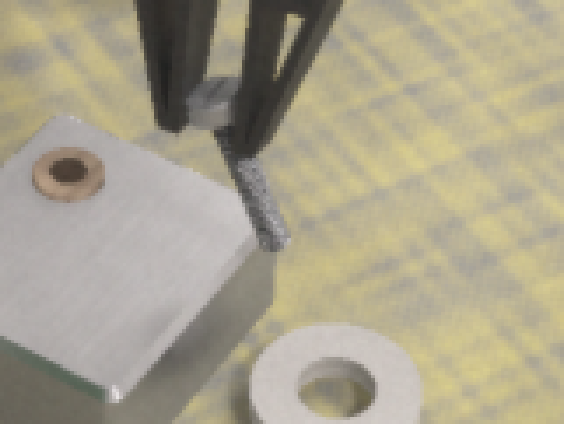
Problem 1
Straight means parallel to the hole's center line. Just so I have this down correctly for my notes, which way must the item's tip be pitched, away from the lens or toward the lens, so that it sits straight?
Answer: Away
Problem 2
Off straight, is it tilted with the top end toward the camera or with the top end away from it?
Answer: Top away
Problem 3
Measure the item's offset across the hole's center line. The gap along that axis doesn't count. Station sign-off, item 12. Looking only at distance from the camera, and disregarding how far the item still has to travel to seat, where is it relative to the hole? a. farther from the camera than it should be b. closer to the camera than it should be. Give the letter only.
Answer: b
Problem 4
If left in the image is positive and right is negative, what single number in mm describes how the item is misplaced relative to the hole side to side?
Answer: -33 mm
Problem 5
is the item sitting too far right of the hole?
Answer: yes
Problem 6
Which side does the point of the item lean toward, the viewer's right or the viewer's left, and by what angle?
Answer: The viewer's right, 21°
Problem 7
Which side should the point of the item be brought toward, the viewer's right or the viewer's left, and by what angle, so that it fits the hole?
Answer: The viewer's left, 21°
